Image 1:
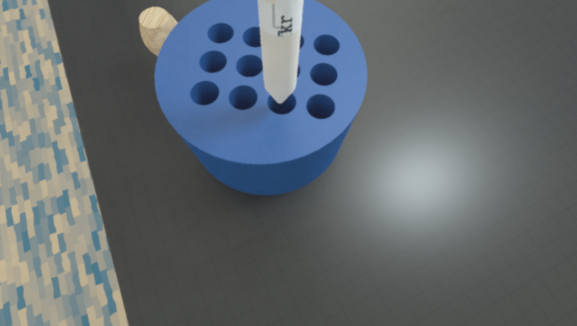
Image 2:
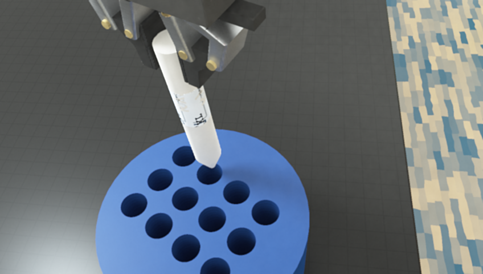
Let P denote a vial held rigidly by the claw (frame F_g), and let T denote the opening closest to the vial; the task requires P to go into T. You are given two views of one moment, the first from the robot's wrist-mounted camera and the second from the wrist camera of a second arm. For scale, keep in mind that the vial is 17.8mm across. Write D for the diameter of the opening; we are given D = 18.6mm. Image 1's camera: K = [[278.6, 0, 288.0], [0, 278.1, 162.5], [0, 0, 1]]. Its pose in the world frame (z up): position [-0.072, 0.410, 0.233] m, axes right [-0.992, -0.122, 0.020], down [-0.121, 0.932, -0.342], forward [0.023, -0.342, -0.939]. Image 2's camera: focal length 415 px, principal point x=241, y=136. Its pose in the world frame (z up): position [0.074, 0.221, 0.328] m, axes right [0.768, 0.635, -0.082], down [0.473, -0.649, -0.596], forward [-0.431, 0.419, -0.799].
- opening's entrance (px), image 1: x=281, y=101
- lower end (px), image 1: x=280, y=100
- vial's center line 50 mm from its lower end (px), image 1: x=280, y=34
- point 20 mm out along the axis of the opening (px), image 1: x=281, y=82
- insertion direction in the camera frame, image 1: [-0.02, 0.34, 0.94]
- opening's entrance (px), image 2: x=209, y=173
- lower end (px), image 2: x=212, y=165
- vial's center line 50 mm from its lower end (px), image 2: x=197, y=122
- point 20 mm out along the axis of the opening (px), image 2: x=205, y=157
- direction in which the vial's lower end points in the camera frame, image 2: [0.11, 0.57, 0.81]
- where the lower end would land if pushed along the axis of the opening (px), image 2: x=213, y=170
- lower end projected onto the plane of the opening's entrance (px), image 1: x=280, y=106
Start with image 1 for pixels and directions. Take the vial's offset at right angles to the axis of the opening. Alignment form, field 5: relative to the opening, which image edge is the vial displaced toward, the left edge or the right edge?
Left edge
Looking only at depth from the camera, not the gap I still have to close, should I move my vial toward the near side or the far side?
Toward the far side.
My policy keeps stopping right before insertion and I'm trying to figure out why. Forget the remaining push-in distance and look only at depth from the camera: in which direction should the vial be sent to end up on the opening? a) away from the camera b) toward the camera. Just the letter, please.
a
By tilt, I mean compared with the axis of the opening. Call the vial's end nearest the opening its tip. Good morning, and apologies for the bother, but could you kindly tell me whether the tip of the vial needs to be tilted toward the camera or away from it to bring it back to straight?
Away
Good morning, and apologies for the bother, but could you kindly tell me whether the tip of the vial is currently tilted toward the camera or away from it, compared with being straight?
Toward
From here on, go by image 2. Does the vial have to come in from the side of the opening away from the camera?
Yes
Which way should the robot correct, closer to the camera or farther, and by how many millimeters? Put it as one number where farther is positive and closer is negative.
-1.5 mm
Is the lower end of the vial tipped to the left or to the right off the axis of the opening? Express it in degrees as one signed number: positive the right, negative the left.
+2
